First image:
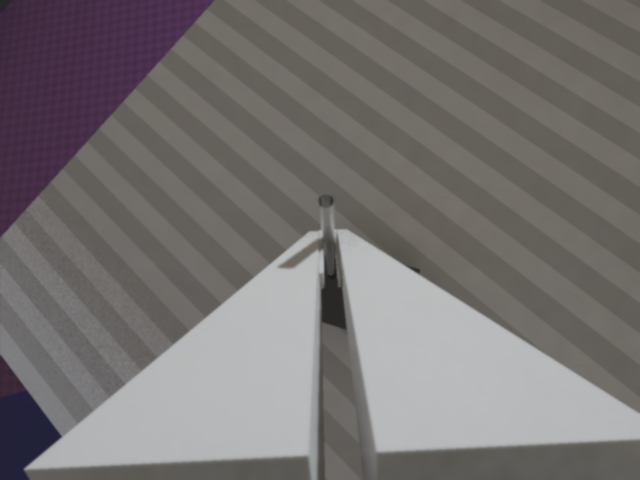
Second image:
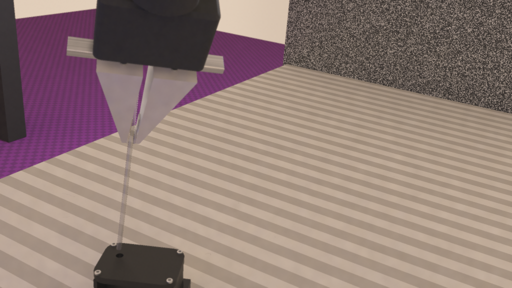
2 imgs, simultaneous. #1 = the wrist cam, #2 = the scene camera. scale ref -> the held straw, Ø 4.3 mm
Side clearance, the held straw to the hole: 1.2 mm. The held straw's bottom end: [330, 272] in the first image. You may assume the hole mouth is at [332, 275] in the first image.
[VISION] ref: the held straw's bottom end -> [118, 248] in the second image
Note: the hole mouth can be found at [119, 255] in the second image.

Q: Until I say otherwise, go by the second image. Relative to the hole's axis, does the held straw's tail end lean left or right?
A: right

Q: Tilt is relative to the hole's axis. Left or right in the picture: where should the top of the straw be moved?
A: Left

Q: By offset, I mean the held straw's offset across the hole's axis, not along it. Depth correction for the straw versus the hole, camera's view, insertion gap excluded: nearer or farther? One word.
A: nearer

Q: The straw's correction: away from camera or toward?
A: Toward the camera.

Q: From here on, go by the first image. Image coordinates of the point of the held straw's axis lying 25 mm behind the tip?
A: [330, 267]

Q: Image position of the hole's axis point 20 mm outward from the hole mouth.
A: [328, 273]

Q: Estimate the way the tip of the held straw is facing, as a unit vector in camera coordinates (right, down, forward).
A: [0.04, 0.21, 0.98]

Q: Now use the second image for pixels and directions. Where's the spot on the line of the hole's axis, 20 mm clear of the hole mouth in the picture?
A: [119, 236]

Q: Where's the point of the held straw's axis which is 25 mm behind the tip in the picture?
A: [121, 224]

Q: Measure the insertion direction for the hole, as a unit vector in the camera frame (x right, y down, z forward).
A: [-0.08, 0.92, 0.39]

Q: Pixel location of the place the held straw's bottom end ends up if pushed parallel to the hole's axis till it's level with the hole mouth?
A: [119, 254]

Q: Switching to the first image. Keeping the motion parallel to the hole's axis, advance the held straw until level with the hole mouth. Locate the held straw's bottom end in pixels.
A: [331, 272]
